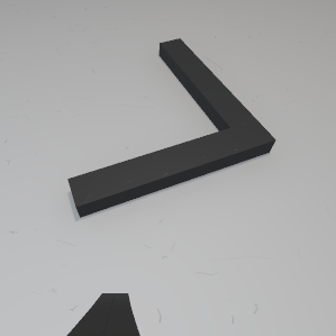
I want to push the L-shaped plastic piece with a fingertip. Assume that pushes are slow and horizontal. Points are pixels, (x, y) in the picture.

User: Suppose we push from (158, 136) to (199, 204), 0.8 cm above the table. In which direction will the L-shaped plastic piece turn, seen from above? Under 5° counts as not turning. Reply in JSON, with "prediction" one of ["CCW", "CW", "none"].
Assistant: {"prediction": "CCW"}
